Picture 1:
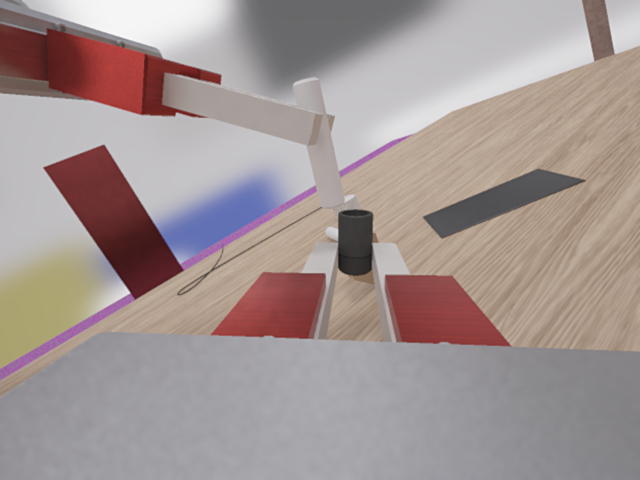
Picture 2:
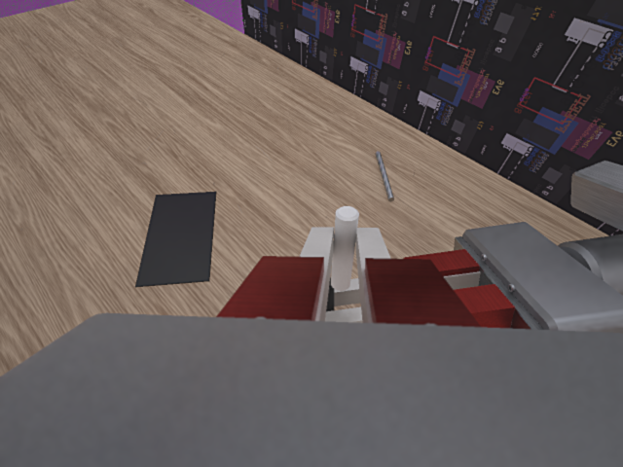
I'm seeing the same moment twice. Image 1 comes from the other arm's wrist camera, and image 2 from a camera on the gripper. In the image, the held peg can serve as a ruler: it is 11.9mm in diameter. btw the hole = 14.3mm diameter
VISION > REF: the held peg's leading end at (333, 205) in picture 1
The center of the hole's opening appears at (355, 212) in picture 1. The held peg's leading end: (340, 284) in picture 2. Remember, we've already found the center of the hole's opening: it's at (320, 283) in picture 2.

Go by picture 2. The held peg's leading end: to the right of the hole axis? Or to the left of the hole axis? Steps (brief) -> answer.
Leading end at (340, 284), hole at (320, 283)
Gap along the axis ≈ 6.1 mm
Pushed straight in, it lands at (340, 292)
Its miss has a component of 19.8 px to the right
Scale that way ≈ 1.58 px/mm
Offset = 19.8 / 1.58 = 12.5 mm
Answer: right
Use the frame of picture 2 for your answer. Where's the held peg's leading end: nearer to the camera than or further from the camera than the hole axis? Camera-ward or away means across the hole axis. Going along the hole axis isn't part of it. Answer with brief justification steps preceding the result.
Picture 2: leading end at (340, 284), hole at (320, 283)
Picture 1: leading end at (333, 205), hole at (355, 212)
Let g be the gap along the axis, d the offset away from picture 2's camera, and s the offset to the right in picture 2
s ≈ 12.5 mm
In picture 2 it looks -1.1 mm out along the axis: 0.79 g + 0.61 d - 0.02 s = -1.1
In picture 1 it looks -10.5 mm across the axis (right is positive): 1.0 d - 0.1 s = -10.5
Solving: g = 6.1 mm, d = -9.2 mm
Answer: nearer
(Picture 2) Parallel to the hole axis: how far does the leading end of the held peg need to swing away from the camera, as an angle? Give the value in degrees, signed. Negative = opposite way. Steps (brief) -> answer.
If it were straight, the held peg would be seen about 52° from end-on
It's seen about 41° from end-on
Its tail end leans 52 - 41 = 11° nearer to the camera, so its leading end points further from the camera
Answer: -11
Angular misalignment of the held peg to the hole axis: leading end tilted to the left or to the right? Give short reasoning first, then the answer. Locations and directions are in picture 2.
Leading end at (340, 284)
50 mm back along its center line: (346, 221)
If it were straight, that would be at (340, 210)
The difference has a component of 5.0 px to the right
At about 1.9 px/mm, that's 5.0 / 1.9 = 2.6 mm
Its tail end leans asin(2.6 / 50) = 3° that way, so its leading end points to the left
Answer: left
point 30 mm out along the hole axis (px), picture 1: (356, 152)
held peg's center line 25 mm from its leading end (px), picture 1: (321, 153)
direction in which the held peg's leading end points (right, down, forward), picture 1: [0.23, 0.92, 0.31]
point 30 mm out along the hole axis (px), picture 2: (319, 243)
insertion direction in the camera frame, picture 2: [0.04, 0.87, 0.49]
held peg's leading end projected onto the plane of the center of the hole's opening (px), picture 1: (333, 218)
